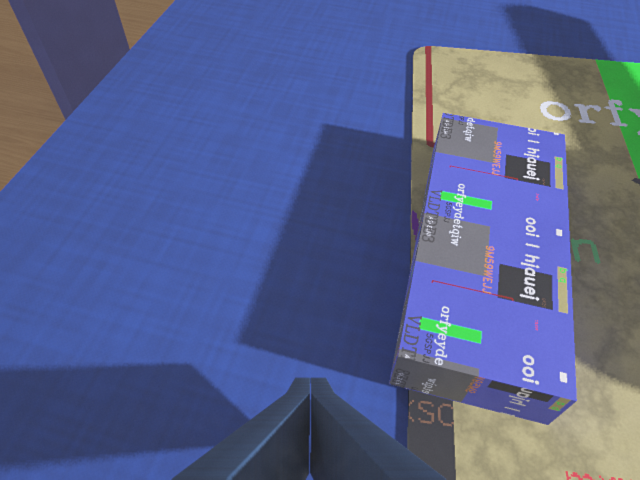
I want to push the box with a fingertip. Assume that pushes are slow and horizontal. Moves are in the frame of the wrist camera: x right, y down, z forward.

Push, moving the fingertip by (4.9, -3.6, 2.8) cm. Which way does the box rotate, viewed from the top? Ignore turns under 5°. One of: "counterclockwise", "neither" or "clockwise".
counterclockwise

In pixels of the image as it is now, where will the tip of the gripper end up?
(448, 287)

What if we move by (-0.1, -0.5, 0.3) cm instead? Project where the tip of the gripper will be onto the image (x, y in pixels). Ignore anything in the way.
(306, 395)

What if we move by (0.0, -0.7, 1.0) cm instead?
(310, 382)
